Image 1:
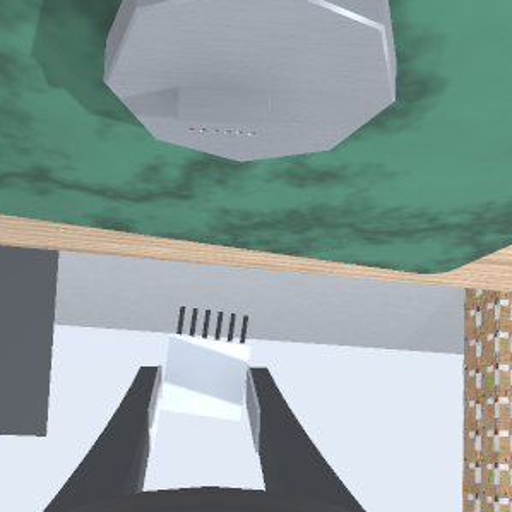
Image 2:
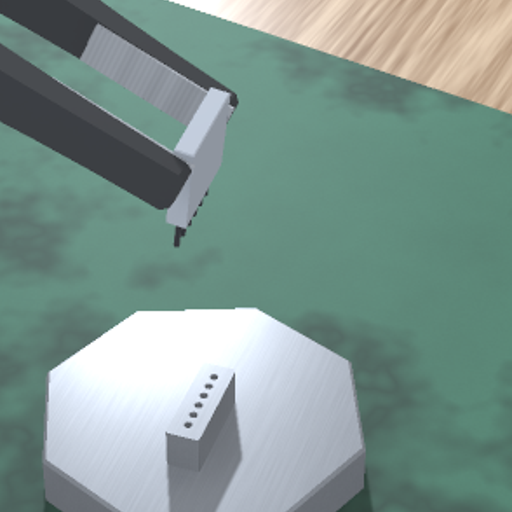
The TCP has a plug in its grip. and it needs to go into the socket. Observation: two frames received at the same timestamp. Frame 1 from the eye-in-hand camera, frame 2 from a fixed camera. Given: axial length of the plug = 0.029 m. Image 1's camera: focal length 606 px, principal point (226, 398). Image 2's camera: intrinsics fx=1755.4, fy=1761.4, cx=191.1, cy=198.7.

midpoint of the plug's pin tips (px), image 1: (214, 311)
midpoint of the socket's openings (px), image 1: (221, 131)
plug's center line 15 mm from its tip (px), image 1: (207, 365)
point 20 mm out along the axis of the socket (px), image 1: (218, 199)
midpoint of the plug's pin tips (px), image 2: (191, 219)
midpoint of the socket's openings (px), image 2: (201, 400)
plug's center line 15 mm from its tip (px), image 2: (196, 169)
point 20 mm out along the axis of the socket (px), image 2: (200, 335)
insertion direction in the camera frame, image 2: [0.02, 0.81, 0.59]
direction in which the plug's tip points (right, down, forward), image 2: [-0.08, 0.72, 0.69]
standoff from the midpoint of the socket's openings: 52 mm
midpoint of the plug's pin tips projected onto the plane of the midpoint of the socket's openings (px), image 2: (194, 398)
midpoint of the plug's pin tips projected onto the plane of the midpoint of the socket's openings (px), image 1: (222, 128)
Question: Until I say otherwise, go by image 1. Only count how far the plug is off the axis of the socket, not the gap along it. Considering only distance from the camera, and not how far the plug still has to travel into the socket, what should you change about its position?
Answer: Move it farther from the camera
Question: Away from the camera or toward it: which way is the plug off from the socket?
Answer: toward
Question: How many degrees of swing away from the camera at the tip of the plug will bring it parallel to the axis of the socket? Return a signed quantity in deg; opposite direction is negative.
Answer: 8
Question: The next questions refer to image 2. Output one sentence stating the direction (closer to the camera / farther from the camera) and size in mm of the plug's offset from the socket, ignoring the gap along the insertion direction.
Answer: The plug is 1 mm farther from the camera.
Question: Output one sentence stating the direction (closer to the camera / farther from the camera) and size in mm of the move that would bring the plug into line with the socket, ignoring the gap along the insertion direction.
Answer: Move it 1 mm closer to the camera.
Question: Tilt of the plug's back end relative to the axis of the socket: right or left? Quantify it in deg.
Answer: 6° right
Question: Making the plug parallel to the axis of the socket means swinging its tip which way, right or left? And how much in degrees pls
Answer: 6° right
